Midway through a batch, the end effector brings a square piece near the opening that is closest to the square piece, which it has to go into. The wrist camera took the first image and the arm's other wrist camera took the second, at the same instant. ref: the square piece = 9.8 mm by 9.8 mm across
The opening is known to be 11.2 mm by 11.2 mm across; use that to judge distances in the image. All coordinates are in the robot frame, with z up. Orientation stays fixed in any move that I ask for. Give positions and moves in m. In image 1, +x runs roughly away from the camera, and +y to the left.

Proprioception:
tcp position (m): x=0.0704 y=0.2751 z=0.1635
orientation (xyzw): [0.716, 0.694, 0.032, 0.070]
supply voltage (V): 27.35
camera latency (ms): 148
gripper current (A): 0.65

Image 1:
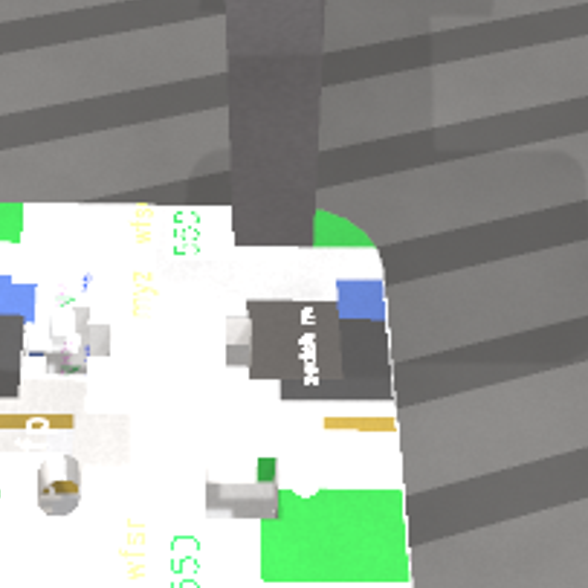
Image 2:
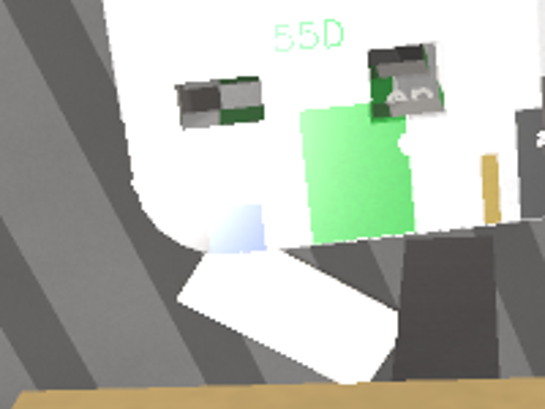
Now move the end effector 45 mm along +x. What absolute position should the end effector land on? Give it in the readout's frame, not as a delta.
x=0.1154 y=0.2751 z=0.1635
